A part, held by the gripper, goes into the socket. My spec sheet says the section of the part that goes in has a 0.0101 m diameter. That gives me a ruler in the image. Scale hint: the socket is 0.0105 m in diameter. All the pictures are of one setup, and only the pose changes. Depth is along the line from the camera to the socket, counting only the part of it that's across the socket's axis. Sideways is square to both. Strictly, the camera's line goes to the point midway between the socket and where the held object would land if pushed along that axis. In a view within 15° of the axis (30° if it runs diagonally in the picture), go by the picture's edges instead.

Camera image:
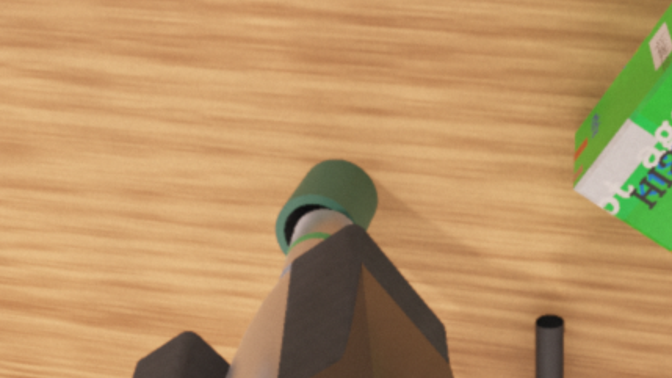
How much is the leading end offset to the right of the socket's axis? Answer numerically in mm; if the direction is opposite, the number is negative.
1.6

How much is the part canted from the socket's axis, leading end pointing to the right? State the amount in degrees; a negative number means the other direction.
-7
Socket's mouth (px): (316, 235)
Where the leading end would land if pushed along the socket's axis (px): (330, 233)

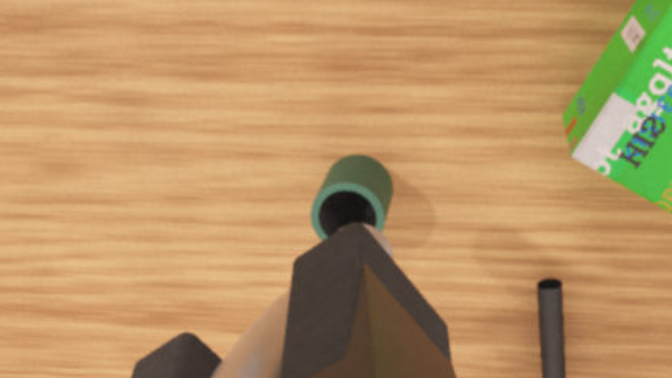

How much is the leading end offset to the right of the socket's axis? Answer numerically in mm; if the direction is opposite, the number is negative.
4.0

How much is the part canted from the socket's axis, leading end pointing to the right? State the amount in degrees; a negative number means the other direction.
5
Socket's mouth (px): (347, 218)
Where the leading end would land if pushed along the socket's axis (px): (378, 198)

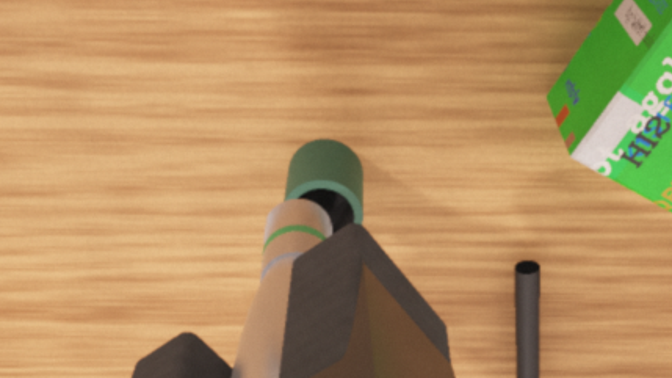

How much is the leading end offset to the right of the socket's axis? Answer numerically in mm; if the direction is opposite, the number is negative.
-3.6

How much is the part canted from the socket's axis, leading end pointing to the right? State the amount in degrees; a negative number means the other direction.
-3
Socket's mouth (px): (322, 217)
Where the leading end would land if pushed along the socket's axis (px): (302, 192)

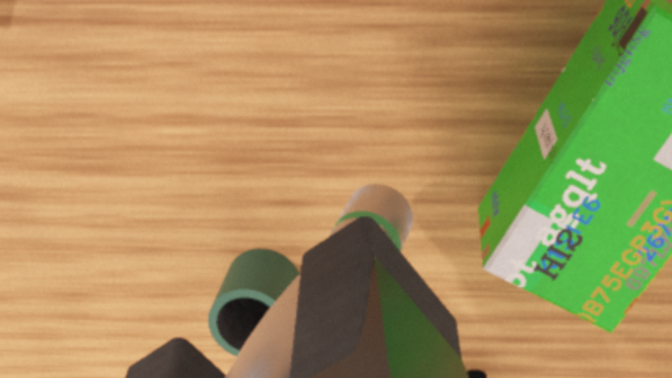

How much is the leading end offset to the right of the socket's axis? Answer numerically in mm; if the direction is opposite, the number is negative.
15.0

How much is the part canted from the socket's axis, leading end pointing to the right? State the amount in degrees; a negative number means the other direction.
8
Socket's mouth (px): (248, 325)
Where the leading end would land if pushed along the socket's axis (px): (381, 210)

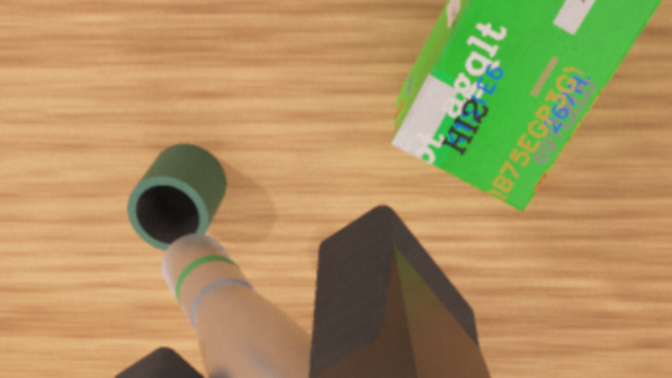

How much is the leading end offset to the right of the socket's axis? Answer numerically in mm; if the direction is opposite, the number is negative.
7.0

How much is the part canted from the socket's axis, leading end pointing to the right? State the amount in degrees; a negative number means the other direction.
-24
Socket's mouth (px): (167, 215)
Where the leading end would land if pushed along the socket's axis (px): (212, 225)

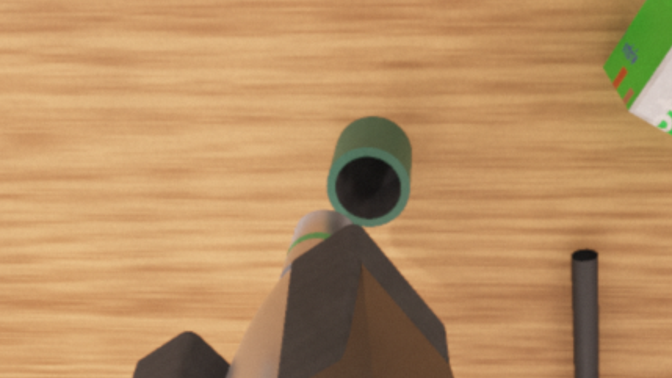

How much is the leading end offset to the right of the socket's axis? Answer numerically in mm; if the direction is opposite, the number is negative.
-4.8

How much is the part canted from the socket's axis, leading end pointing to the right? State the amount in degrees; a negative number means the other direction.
0
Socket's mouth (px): (368, 188)
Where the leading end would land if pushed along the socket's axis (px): (332, 212)

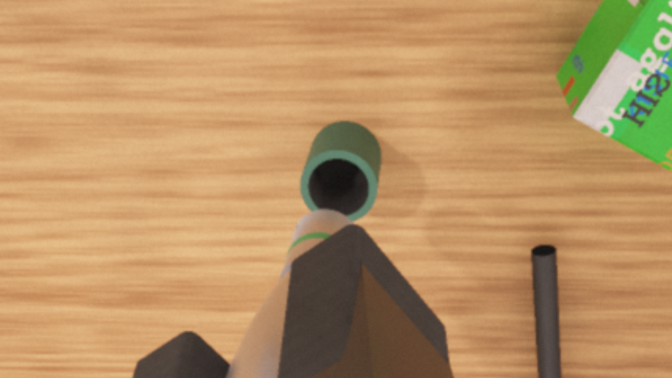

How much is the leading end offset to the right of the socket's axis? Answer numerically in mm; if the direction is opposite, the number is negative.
0.0

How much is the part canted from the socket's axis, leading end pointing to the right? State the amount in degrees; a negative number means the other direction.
0
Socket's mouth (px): (338, 188)
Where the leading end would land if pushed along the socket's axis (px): (338, 188)

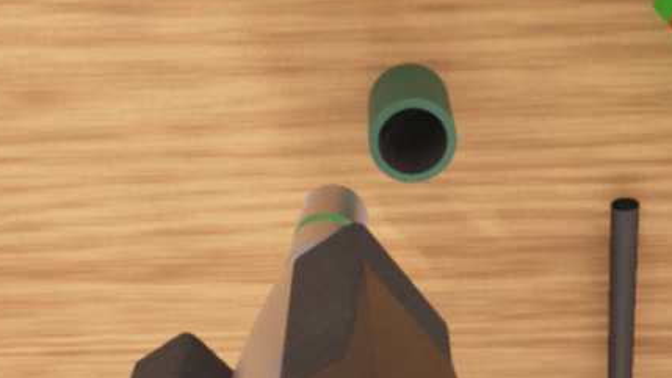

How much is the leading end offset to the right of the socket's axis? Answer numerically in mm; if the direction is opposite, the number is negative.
-11.9

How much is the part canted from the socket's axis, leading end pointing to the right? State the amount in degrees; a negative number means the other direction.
5
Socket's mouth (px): (412, 141)
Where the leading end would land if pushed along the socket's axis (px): (336, 191)
